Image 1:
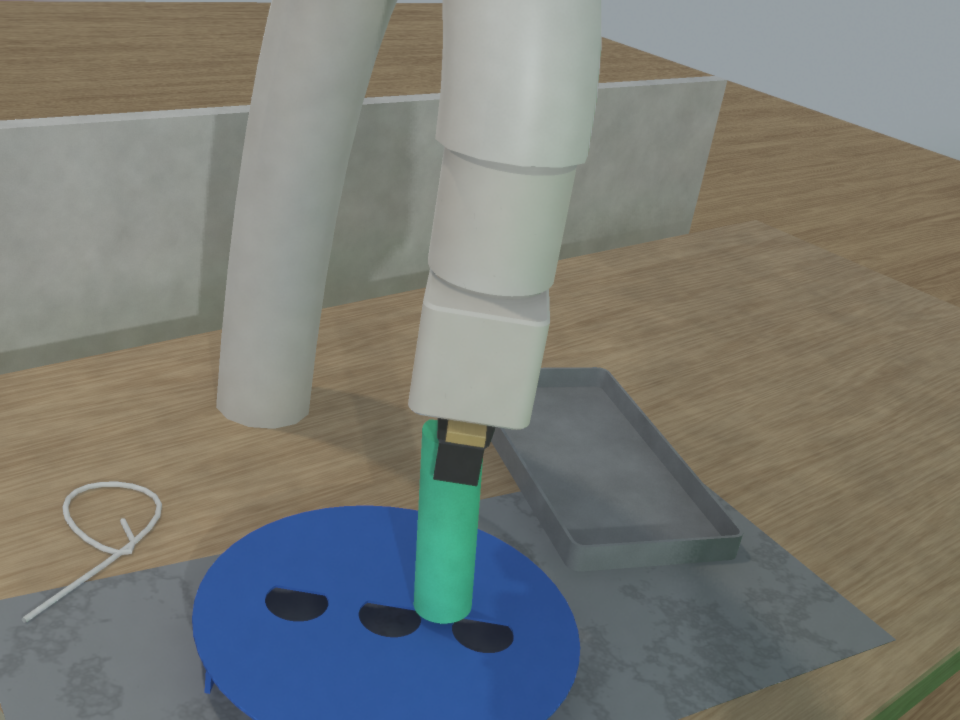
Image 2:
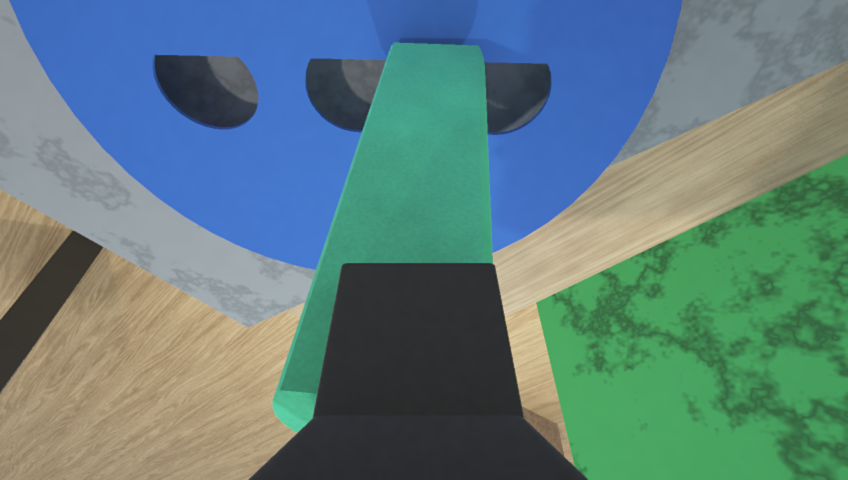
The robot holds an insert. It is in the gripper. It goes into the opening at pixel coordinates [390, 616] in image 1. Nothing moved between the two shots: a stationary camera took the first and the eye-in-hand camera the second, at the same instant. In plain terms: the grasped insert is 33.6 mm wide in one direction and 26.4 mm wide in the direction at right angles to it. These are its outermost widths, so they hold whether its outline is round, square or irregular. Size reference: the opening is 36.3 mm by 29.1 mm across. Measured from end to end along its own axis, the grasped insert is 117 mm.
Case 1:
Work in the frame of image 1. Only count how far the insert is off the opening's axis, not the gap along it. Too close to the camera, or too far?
Too far.
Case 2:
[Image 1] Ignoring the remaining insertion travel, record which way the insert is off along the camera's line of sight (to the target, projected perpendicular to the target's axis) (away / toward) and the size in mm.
Away, 9.6 mm
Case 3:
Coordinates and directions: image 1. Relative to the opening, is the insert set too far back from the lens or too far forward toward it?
Too far back from the lens, 9.6 mm.
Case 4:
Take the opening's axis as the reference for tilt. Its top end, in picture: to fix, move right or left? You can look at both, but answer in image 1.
right
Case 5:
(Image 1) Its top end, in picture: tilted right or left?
left
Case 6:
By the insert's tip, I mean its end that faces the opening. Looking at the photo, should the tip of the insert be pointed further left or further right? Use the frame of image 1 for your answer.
It should be pointed further left.
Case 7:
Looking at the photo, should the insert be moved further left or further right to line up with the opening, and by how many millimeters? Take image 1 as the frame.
Further left, 28.8 mm
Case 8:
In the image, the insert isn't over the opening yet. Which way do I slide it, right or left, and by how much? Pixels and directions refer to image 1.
Left, 28.8 mm
